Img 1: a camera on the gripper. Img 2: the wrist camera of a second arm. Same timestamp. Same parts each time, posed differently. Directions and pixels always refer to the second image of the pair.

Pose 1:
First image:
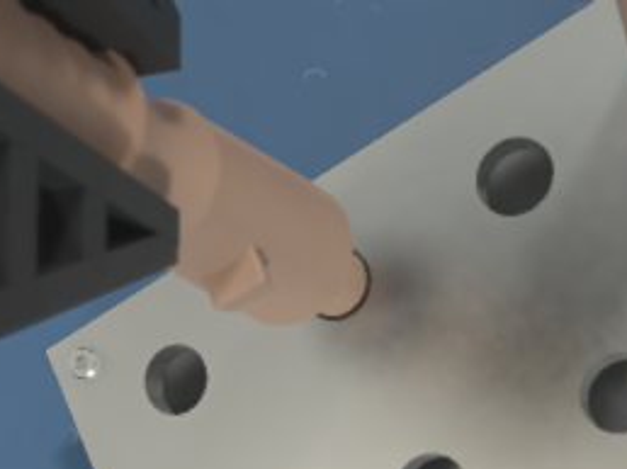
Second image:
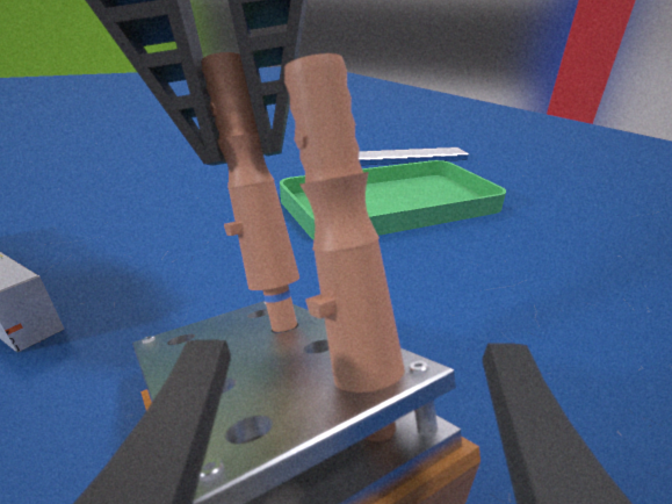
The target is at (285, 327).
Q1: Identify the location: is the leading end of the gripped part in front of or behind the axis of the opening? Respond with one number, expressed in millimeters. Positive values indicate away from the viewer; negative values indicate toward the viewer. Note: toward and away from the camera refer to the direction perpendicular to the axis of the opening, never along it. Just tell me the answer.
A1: 0.0
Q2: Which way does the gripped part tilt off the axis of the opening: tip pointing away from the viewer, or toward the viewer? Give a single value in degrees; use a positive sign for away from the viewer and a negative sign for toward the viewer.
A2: 0.0
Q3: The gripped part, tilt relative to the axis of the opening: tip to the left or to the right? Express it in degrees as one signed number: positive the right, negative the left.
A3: 0.0
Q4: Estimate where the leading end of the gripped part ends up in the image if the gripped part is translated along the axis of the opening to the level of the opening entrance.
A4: (285, 327)

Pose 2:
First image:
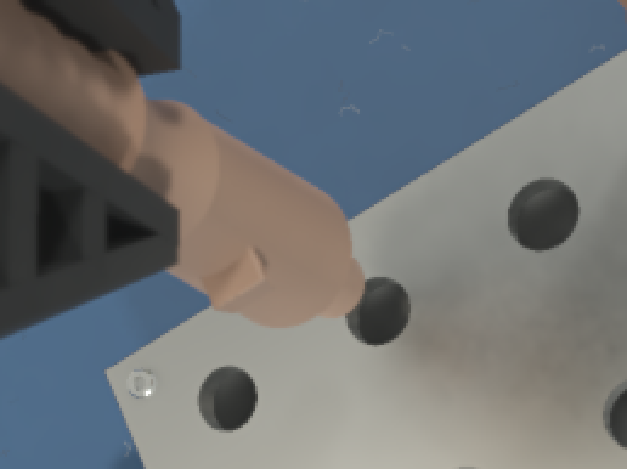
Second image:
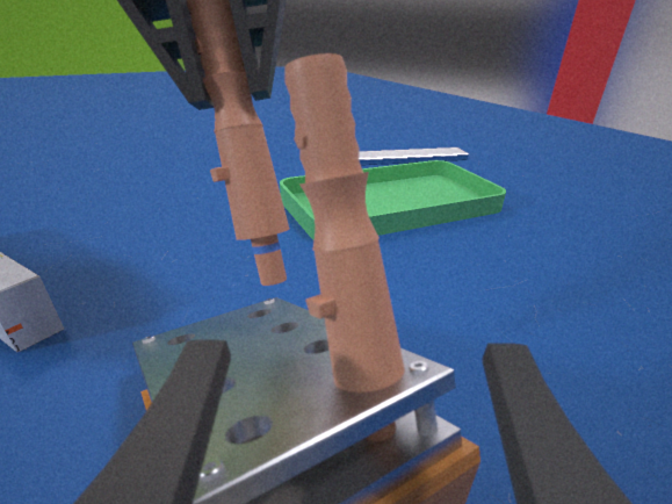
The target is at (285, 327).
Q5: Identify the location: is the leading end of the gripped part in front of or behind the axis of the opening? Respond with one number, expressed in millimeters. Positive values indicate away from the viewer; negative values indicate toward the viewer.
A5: 0.0
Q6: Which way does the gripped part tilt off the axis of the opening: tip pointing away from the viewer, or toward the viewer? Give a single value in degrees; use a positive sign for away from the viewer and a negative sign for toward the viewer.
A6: 0.1
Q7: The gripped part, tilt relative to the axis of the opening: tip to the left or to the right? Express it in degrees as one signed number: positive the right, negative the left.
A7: -0.2
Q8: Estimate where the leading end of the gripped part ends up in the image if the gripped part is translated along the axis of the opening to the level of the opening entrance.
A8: (285, 327)

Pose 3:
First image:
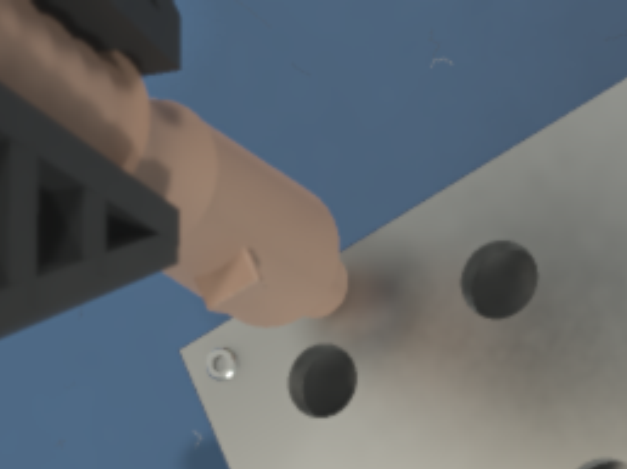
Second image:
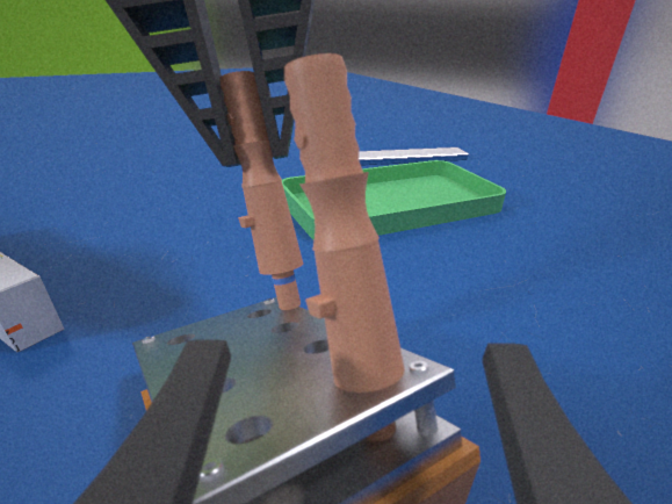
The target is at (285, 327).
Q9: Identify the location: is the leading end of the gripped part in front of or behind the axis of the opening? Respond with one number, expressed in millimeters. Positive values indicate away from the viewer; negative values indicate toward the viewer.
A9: 23.6
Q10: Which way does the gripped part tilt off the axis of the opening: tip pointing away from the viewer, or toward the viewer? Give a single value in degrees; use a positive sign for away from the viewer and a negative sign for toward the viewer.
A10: 2.6
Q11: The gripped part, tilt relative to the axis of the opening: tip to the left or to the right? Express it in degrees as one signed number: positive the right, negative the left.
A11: 0.2
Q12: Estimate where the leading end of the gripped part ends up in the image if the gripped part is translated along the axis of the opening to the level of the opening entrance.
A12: (290, 307)
